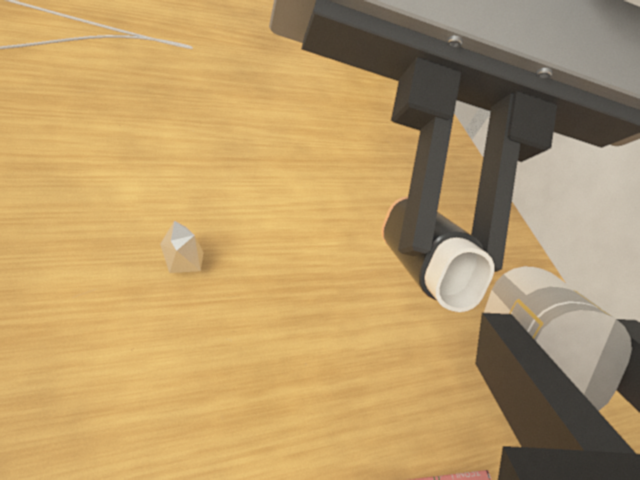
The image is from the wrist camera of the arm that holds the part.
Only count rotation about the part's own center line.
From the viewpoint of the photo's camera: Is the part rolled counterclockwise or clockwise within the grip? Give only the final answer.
Clockwise
